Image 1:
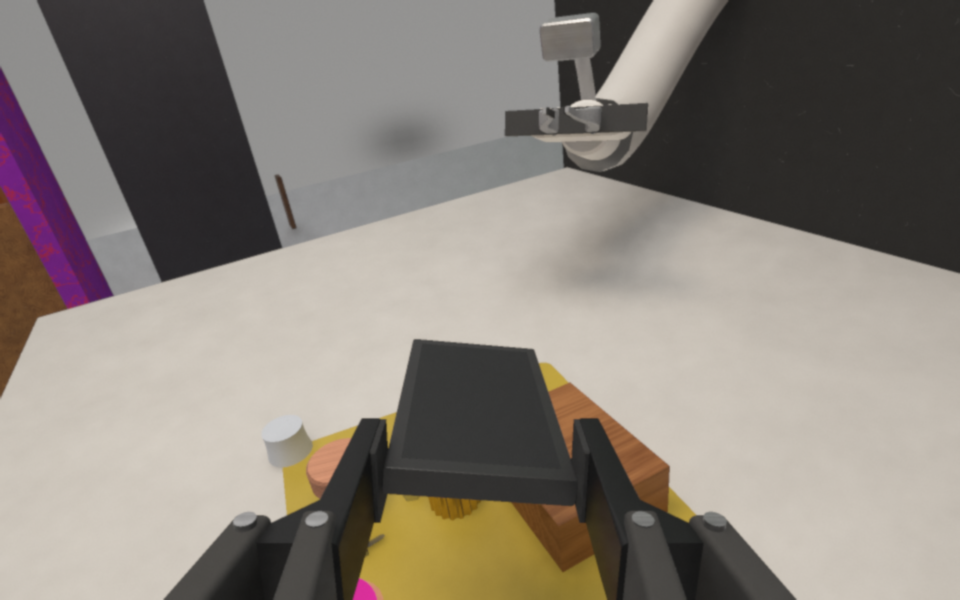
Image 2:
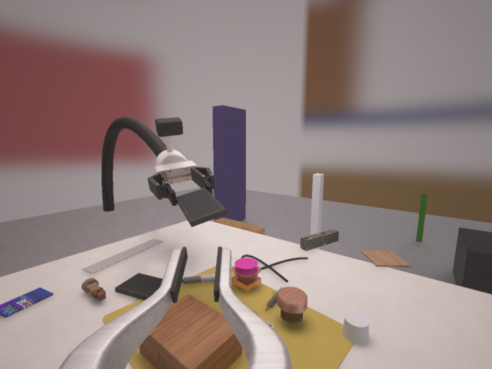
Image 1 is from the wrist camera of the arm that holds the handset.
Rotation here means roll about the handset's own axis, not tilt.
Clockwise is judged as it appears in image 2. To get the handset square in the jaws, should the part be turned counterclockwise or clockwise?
Clockwise
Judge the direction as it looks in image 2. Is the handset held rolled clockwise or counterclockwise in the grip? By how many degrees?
Counterclockwise, 6°
